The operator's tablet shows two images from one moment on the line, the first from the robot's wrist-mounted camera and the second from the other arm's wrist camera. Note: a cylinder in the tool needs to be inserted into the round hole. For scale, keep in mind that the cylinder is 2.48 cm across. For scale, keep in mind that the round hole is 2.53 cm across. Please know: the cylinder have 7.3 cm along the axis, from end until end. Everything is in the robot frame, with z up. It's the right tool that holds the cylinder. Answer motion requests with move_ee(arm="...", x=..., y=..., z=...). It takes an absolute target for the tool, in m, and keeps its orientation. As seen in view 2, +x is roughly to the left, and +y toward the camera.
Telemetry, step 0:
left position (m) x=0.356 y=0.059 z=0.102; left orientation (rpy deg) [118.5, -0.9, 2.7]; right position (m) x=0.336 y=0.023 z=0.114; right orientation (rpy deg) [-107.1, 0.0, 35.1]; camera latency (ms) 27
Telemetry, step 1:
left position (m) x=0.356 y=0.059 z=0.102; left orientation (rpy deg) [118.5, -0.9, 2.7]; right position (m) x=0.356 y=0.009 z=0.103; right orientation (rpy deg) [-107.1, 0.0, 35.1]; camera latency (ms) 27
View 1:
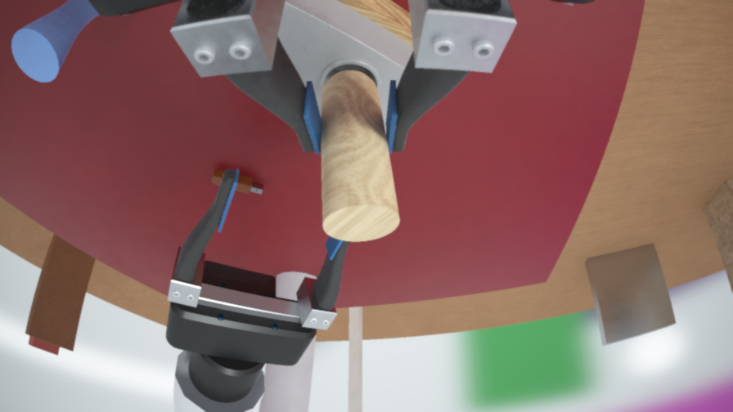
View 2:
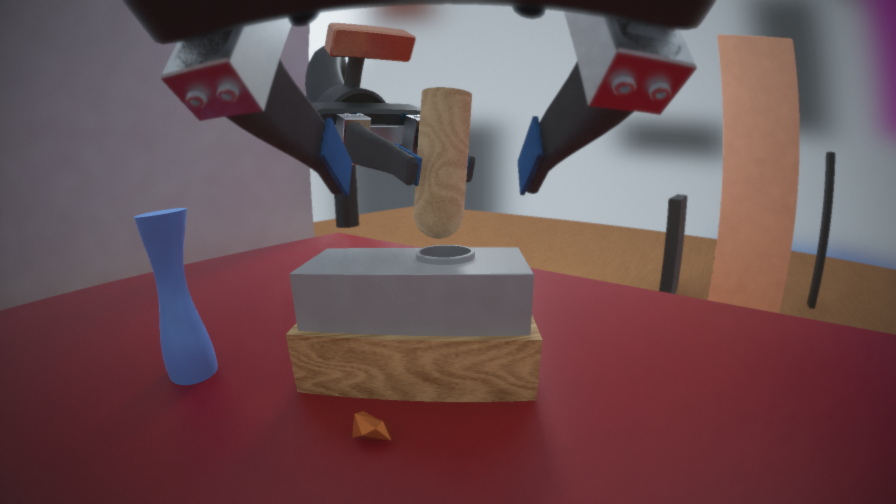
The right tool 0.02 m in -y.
move_ee(arm="right", x=0.356, y=-0.011, z=0.103)

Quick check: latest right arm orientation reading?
[-107.1, 0.0, 35.1]
